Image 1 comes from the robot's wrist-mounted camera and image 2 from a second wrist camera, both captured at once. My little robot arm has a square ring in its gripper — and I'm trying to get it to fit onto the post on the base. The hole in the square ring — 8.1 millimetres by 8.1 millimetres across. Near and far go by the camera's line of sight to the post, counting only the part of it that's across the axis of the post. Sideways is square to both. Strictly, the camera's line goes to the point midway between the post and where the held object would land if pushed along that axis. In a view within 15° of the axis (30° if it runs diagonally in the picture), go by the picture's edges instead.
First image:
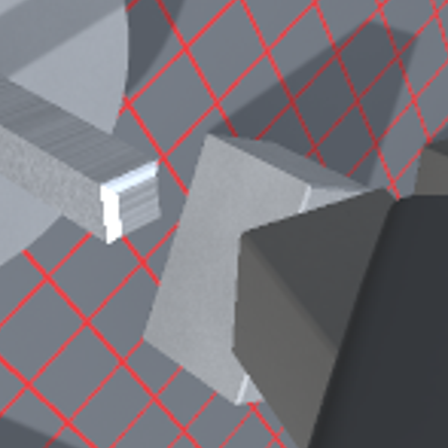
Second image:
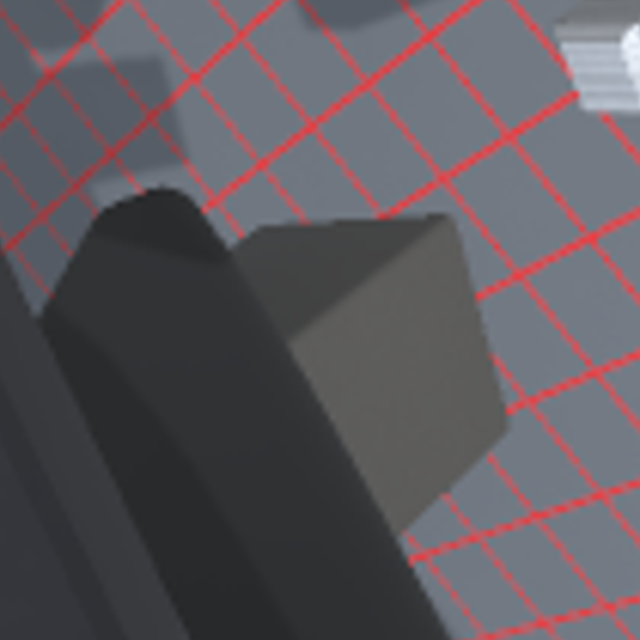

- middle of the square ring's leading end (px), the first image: x=307, y=269
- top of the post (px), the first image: x=138, y=205
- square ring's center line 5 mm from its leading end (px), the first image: x=336, y=305
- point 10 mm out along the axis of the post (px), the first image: x=199, y=241
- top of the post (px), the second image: x=601, y=76
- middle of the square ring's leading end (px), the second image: x=382, y=325
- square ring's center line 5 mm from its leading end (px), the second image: x=342, y=358
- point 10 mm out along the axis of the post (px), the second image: x=511, y=149
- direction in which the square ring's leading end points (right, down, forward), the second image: [0.64, -0.37, 0.67]
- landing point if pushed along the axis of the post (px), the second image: x=618, y=126
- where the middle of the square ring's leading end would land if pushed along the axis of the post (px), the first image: x=135, y=172
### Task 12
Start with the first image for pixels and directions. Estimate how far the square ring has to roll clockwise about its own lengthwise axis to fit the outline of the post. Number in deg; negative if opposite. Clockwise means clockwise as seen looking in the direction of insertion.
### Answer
0
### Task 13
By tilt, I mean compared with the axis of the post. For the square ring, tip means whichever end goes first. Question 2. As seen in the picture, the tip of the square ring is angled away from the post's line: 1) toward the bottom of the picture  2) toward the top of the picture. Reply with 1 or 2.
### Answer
2
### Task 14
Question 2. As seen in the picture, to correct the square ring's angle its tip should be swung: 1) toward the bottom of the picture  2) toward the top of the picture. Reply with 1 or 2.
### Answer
1
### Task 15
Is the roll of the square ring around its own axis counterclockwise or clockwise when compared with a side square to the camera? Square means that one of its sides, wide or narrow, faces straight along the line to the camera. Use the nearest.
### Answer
clockwise
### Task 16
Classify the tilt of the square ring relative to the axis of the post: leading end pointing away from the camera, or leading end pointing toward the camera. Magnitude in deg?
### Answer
3° away
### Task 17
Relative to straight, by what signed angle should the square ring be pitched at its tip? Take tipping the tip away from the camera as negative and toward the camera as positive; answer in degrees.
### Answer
+3°
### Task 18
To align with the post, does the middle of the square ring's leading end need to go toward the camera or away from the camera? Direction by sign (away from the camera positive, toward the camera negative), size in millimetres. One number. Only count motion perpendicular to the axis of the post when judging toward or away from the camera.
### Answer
3
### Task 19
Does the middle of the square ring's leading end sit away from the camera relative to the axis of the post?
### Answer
no
